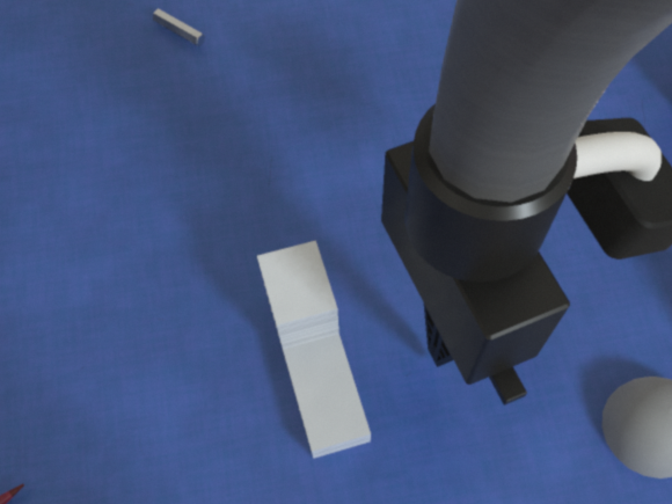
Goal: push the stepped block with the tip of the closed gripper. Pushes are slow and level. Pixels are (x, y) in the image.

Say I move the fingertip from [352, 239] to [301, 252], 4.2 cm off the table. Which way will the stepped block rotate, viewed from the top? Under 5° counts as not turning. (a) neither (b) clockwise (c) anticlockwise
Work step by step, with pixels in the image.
In the image, it goes mostly left.
The center of mass is at [308, 331]. Projected to the push's height, it's at [305, 314].
The push's line passes above the center of mass.
Pushing left, above the center of mass, turns it counterclockwise.
Answer: c
